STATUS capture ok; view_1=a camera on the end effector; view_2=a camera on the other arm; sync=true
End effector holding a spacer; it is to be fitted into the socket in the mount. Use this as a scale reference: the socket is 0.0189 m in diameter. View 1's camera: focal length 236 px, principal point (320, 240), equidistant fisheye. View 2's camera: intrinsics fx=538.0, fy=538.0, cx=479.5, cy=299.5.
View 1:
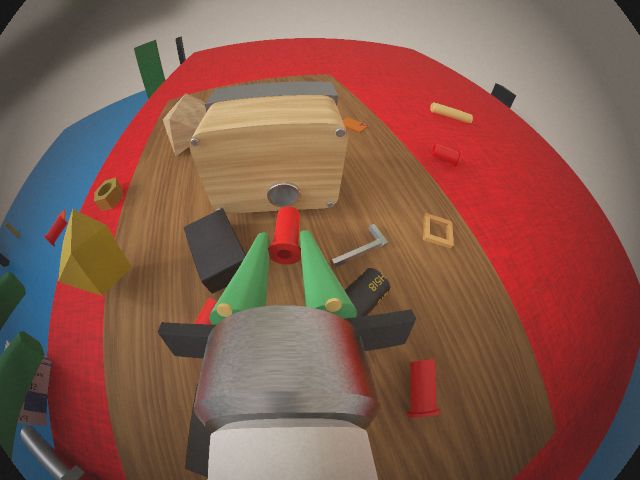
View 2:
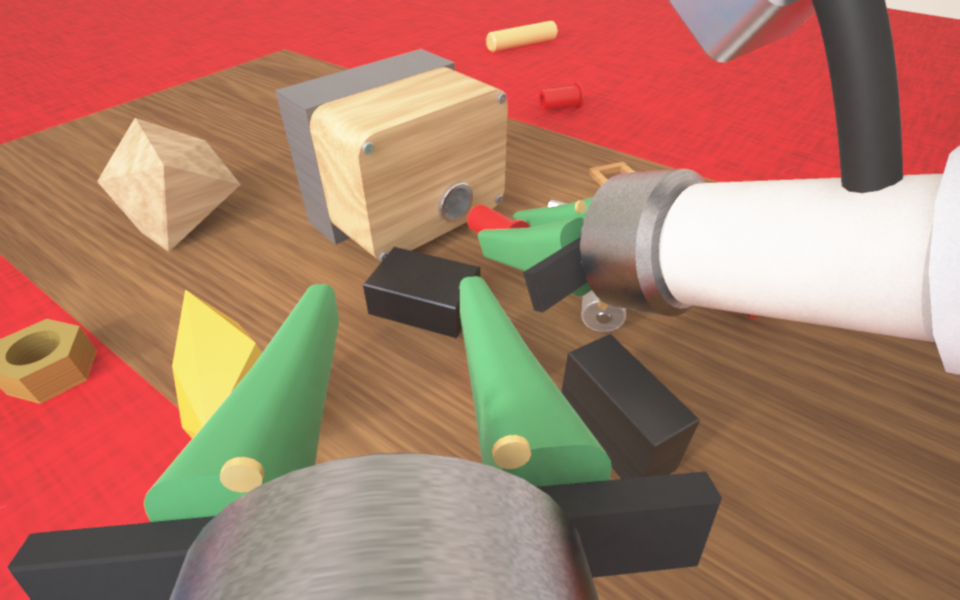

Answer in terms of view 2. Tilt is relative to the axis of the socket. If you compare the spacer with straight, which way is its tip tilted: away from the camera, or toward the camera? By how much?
Away from the camera, 9 degrees
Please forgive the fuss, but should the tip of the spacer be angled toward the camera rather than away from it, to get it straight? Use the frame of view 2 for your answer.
Yes
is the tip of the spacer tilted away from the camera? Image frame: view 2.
yes
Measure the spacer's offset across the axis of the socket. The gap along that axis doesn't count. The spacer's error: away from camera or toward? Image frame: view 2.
Away from the camera.
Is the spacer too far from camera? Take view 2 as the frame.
Yes
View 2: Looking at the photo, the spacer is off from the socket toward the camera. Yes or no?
No
